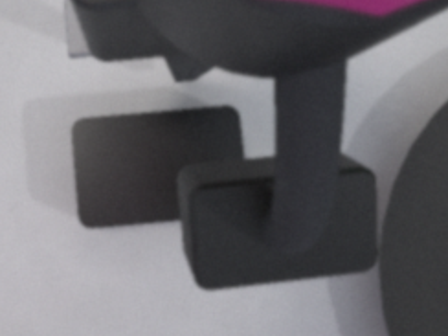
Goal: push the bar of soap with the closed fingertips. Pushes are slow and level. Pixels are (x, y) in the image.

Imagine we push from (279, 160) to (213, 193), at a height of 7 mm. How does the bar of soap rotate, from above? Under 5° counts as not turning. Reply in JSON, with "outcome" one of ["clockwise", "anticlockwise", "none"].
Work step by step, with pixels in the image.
In the image, it goes mostly left.
The center of mass is at (158, 166).
The push's line passes below the center of mass.
Pushing left, below the center of mass, turns it clockwise.
Answer: {"outcome": "clockwise"}
